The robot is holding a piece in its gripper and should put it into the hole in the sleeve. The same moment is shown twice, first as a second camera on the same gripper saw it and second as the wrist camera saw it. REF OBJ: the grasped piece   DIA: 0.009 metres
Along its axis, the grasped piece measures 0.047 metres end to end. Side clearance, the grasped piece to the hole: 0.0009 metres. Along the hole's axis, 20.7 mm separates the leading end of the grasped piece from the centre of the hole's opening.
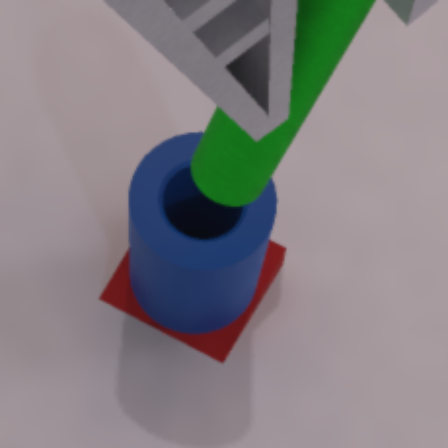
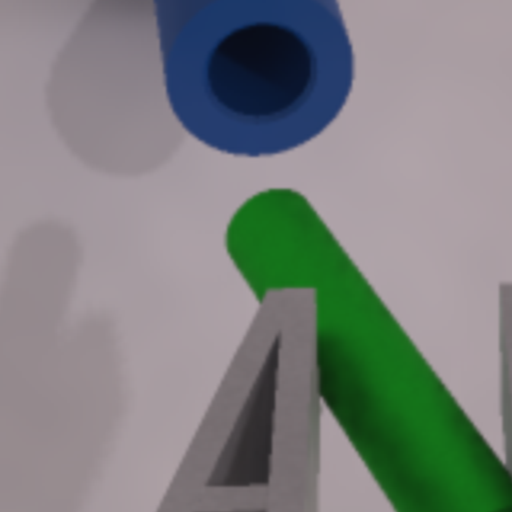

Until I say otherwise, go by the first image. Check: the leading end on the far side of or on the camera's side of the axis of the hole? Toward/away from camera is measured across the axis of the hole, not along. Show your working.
The first image: leading end at (228, 172), hole at (203, 199)
The second image: leading end at (270, 230), hole at (260, 73)
Let g be the gap along the axis, d the offset away from the first image's camera, and s the offset to the right in the first image
s ≈ 2.6 mm
In the first image it looks 3.5 mm out along the axis: 0.38 g + 0.92 d - 0.02 s = 3.5
In the second image it looks 14.5 mm out along the axis: 0.5 g - 0.51 d + 0.71 s = 14.5
Solving: g = 20.6 mm, d = -4.6 mm
=> Camera's side
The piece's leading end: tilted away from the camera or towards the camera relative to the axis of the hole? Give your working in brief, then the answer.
Leading end at (228, 172)
20 mm back along its center line: (282, 71)
If it were straight, that would be at (242, 92)
The difference has a component of 30.7 px away from the camera
At about 8.83 px/mm, that's 30.7 / 8.83 = 3.5 mm
Its rear end leans asin(3.5 / 20) = 10° that way, so its leading end points towards the camera
=> Towards
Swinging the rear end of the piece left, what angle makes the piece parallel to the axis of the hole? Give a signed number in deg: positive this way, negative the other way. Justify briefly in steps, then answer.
Leading end at (228, 172)
20 mm back along its center line: (282, 71)
If it were straight, that would be at (242, 92)
The difference has a component of 37.7 px right
At about 9.88 px/mm, that's 37.7 / 9.88 = 3.8 mm
Its rear end leans asin(3.8 / 20) = 11° that way, so its leading end points left
=> 11
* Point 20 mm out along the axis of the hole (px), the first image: (211, 134)
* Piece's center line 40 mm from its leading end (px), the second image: (456, 498)
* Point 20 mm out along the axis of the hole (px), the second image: (283, 177)
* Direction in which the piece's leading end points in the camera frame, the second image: [-0.40, -0.33, 0.86]
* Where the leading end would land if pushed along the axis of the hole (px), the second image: (247, 118)
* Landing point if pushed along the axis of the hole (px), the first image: (218, 235)
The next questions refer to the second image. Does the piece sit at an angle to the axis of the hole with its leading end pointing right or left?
Left
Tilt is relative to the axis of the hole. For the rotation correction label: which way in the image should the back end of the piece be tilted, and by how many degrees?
Left, 15°
